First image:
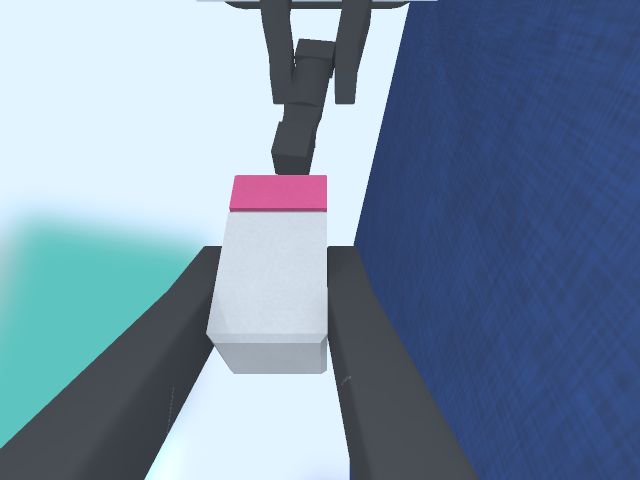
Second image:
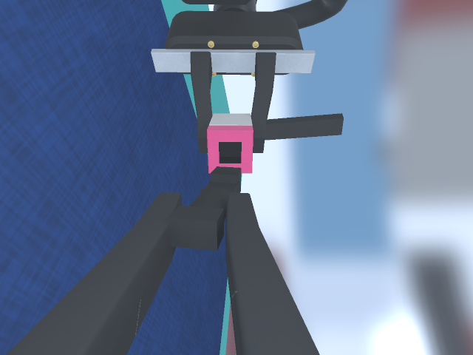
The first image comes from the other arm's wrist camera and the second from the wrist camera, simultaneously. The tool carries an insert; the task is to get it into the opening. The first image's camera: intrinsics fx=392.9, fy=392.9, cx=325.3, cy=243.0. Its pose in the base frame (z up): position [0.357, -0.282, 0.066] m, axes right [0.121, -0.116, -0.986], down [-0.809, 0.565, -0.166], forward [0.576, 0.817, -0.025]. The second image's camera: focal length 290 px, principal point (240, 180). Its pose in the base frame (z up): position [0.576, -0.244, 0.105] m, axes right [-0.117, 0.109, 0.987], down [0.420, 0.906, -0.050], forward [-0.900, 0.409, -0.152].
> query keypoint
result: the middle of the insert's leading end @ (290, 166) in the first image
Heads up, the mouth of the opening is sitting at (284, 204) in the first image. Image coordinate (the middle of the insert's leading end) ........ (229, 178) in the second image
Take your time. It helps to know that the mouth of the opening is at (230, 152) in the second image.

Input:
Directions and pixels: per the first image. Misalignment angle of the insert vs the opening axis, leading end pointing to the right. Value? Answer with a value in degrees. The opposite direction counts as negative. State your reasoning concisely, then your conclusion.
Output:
Leading end at (290, 166)
50 mm back along its center line: (314, 64)
If it were straight, that would be at (296, 78)
The difference has a component of 16.4 px to the right
At about 2.53 px/mm, that's 16.4 / 2.53 = 6.5 mm
Its tail end leans asin(6.5 / 50) = 7° that way, so its leading end points to the left
Answer: -7
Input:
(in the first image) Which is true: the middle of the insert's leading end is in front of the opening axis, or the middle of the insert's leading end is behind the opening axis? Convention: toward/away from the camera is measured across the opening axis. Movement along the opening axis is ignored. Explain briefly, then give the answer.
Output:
The first image: leading end at (290, 166), opening at (284, 204)
The second image: leading end at (229, 178), opening at (230, 152)
Let g be the gap along the axis, d the offset away from the first image's camera, and s the offset to the right in the first image
s ≈ 0.7 mm
In the first image it looks 12.6 mm out along the axis: 0.76 g - 0.64 d = 12.6
In the second image it looks 12.3 mm out along the axis: 0.33 g + 0.92 d + 0.21 s = 12.3
Solving: g = 21.3 mm, d = 5.6 mm
Answer: behind
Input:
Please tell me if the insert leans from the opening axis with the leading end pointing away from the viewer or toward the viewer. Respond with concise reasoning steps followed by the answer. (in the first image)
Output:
Leading end at (290, 166)
50 mm back along its center line: (314, 64)
If it were straight, that would be at (296, 78)
The difference has a component of 17.6 px toward the viewer
At about 2.33 px/mm, that's 17.6 / 2.33 = 7.6 mm
Its tail end leans asin(7.6 / 50) = 9° that way, so its leading end points away from the viewer
Answer: away
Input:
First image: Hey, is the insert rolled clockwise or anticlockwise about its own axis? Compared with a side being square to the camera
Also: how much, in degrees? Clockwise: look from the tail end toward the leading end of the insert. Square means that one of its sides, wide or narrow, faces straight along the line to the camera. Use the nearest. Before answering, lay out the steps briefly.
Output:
Across its leading end, its midline runs from (273, 164) to (306, 168)
Square to the camera, that would run from (273, 161) to (306, 170)
So it's rolled about 14° clockwise
Answer: clockwise, 14°
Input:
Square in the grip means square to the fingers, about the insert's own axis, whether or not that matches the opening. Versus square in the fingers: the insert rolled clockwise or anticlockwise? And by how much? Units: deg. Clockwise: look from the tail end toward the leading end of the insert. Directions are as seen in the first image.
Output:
clockwise, 1°
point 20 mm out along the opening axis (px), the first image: (288, 155)
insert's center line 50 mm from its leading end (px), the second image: (200, 222)
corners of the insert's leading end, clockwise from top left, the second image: (217, 166), (240, 168), (240, 190), (217, 189)
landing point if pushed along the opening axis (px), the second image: (230, 162)
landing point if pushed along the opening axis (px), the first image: (286, 216)
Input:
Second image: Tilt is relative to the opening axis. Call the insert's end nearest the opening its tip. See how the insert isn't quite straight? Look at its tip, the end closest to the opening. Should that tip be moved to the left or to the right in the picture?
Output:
Left
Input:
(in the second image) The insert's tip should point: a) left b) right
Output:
a
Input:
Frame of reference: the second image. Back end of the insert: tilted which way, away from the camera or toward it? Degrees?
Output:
Toward the camera, 7°
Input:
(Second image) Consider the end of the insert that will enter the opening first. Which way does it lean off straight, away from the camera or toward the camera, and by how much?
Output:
Away from the camera, 7°
